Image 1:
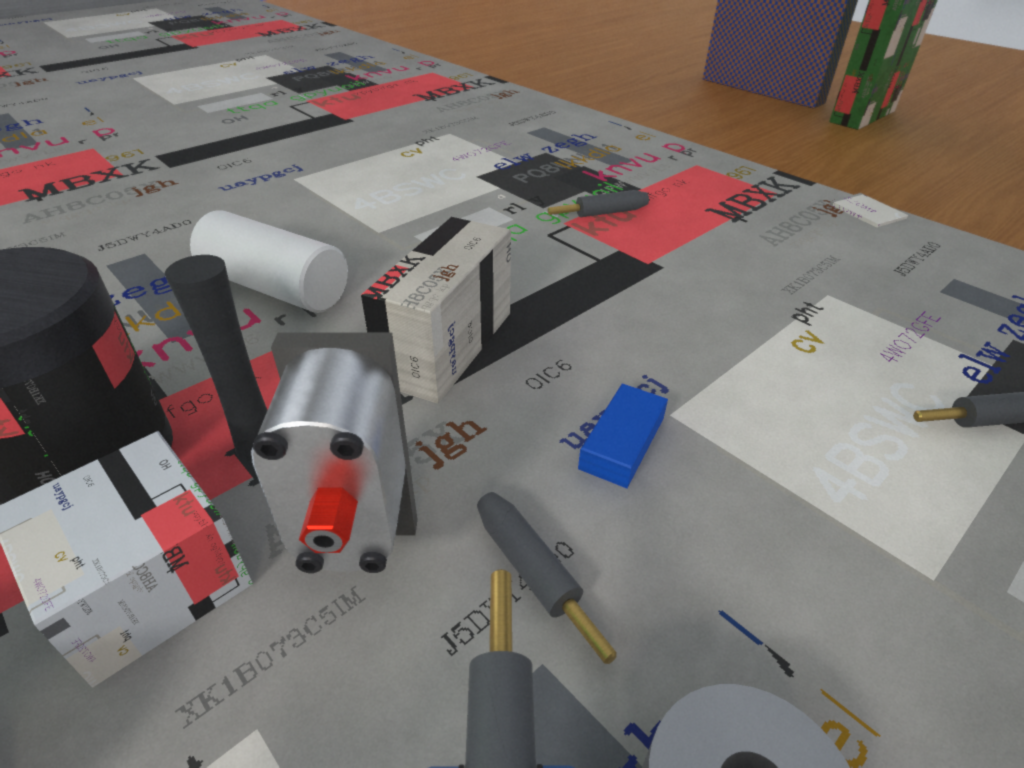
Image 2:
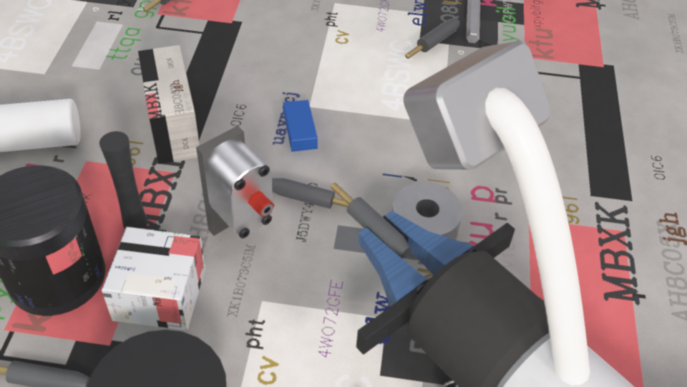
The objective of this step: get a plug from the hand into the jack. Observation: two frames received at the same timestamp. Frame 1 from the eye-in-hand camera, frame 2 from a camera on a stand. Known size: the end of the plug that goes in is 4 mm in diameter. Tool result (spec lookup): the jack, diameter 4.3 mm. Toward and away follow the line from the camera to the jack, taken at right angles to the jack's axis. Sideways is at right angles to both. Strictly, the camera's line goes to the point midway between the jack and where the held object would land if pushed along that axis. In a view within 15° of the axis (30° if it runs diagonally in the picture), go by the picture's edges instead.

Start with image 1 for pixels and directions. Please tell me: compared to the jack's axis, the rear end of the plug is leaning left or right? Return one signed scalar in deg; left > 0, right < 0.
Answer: 0

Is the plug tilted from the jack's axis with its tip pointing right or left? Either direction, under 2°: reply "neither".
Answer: neither

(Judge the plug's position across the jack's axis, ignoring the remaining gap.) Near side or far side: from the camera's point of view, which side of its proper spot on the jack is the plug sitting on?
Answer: Near side

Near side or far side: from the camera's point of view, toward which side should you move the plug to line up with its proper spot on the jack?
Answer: Far side
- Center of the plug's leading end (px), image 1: (501, 573)
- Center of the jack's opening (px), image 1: (323, 541)
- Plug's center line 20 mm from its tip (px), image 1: (500, 677)
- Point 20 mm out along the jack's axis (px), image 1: (300, 634)
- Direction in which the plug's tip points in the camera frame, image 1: [-0.01, -0.65, 0.76]
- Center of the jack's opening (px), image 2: (267, 210)
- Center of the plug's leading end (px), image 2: (332, 184)
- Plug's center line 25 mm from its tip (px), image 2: (363, 213)
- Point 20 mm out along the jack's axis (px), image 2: (290, 233)
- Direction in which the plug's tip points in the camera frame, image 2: [-0.64, -0.60, 0.48]
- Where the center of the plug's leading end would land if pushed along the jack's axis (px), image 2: (321, 174)
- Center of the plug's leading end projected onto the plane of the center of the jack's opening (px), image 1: (501, 532)

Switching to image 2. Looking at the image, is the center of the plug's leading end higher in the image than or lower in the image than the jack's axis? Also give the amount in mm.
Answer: 33.5 mm higher
